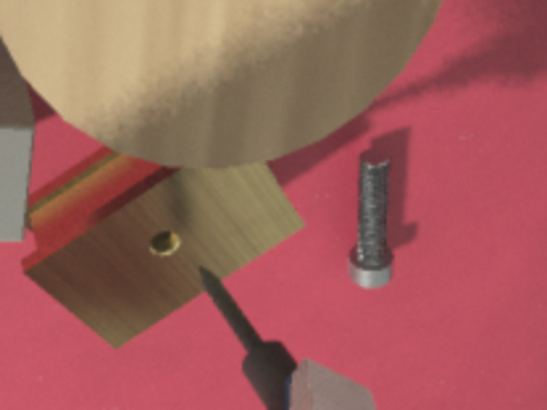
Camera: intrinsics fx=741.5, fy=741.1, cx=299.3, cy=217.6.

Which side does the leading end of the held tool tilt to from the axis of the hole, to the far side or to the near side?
Near side
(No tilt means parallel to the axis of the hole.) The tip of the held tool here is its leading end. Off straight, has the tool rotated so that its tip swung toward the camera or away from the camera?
Toward the camera
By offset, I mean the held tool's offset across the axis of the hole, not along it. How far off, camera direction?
5.5 mm too far from the camera.
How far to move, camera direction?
5.5 mm toward the camera.
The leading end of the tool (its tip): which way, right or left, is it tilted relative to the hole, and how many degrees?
Left, 8°
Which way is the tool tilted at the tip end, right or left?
Left
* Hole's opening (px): [164, 243]
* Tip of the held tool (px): [199, 265]
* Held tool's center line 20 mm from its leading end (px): [233, 315]
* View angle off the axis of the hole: 41°
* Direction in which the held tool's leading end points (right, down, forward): [-0.50, -0.55, 0.67]
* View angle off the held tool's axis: 46°
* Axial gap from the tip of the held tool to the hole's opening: 7.0 mm
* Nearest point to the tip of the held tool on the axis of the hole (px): [171, 260]
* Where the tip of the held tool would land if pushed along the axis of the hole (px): [192, 249]
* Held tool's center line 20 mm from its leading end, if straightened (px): [222, 318]
